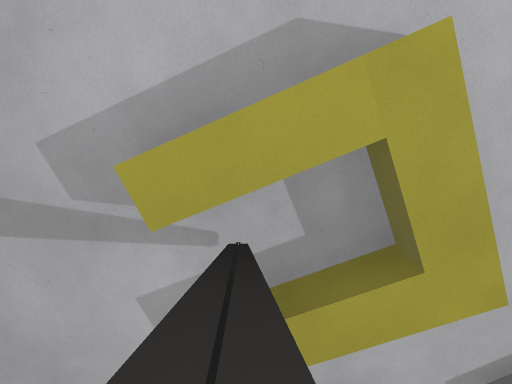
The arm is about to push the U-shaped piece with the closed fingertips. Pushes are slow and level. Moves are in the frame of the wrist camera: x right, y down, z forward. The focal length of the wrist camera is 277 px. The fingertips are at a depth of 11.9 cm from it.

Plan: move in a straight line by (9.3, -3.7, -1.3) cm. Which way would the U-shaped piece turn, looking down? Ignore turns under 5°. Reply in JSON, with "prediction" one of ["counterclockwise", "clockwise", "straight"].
{"prediction": "straight"}
